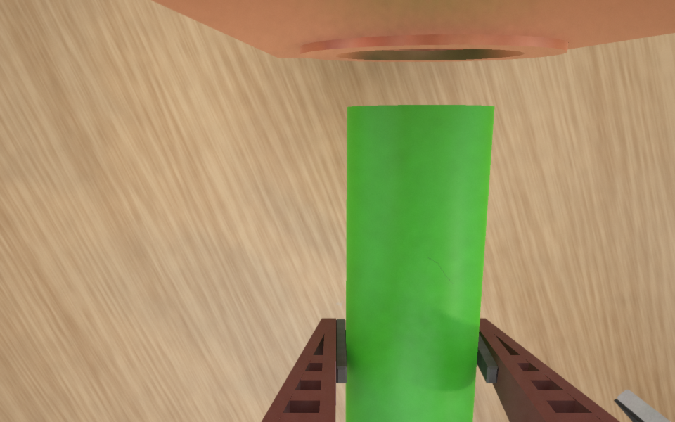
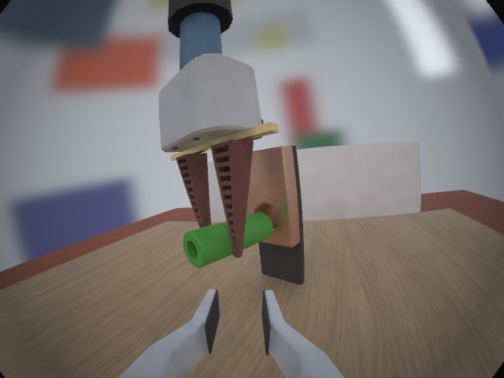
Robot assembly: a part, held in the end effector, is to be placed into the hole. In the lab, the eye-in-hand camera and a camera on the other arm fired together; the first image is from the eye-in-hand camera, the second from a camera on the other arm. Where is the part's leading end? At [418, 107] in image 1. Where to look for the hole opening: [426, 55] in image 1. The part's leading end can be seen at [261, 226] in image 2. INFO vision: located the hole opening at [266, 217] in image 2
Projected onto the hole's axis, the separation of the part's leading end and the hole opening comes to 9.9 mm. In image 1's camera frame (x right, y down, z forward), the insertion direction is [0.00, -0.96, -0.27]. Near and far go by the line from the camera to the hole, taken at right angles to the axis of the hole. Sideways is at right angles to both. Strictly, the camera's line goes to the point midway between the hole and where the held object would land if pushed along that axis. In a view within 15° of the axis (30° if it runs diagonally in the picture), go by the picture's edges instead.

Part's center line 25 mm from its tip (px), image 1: [414, 221]
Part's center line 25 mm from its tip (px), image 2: [245, 231]
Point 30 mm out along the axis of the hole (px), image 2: [248, 225]
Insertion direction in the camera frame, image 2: [0.66, -0.17, 0.73]
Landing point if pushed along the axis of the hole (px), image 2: [266, 223]
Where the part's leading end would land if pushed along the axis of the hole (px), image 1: [421, 57]
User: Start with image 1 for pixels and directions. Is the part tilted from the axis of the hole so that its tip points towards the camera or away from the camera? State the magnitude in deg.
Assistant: 4° away
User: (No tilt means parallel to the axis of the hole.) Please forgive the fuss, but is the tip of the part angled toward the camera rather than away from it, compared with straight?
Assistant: No
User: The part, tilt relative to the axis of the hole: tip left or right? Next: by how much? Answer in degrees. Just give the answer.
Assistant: 1° left
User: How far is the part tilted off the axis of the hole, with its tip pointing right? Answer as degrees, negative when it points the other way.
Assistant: -1
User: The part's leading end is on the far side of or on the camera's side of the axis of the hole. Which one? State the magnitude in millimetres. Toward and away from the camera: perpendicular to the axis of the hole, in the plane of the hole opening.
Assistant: 6.9 mm to the far side
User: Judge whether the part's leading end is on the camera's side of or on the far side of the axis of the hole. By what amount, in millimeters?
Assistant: 6.9 mm to the far side
